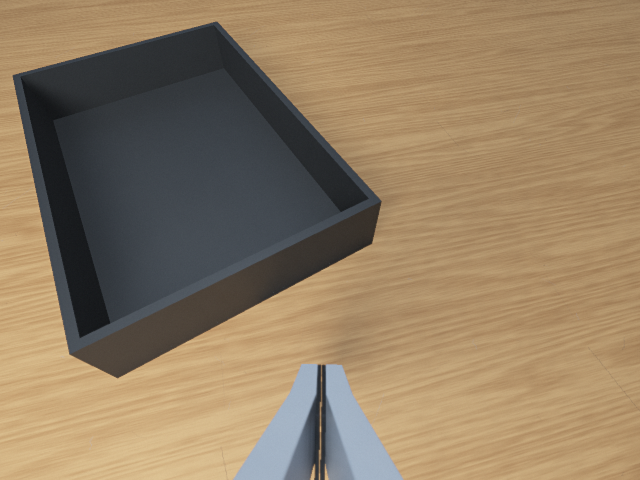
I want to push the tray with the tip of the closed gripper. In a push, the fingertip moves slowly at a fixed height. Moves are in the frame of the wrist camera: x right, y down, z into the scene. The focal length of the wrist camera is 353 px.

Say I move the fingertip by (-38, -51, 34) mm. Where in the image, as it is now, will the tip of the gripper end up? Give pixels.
(234, 242)

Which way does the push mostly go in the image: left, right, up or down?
up

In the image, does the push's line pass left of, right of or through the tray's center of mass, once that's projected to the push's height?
Through it

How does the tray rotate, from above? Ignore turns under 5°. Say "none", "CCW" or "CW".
none

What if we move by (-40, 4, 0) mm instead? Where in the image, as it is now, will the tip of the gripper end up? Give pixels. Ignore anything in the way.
(201, 405)

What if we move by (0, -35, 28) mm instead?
(320, 281)
